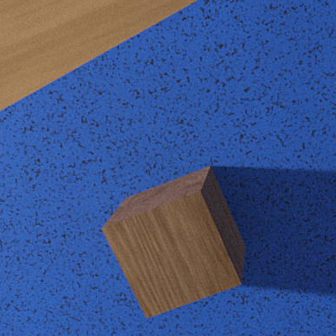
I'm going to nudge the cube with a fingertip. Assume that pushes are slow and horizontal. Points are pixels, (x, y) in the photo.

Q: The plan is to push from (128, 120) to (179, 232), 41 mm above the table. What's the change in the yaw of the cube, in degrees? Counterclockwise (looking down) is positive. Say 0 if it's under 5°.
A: -22
